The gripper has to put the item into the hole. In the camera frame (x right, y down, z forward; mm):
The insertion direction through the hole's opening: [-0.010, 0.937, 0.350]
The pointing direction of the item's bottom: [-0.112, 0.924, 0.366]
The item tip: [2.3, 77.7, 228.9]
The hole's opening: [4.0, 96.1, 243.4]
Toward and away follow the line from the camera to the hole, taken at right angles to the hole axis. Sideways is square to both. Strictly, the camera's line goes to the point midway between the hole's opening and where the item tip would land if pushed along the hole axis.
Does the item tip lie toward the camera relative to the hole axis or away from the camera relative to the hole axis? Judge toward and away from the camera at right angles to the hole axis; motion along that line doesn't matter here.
Toward
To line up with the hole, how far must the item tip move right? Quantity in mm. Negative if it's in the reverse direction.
1.7
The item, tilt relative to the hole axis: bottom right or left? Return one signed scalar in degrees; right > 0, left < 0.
-5.9
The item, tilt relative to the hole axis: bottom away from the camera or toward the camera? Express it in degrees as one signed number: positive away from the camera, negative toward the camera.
1.0
